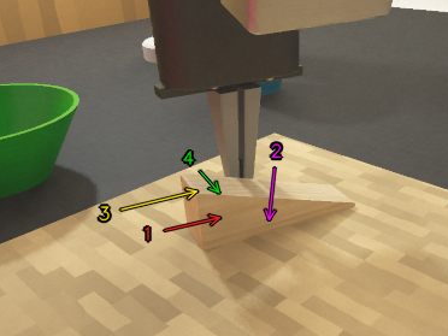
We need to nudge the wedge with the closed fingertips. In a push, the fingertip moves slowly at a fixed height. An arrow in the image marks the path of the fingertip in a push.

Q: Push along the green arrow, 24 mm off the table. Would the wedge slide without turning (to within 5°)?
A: No.
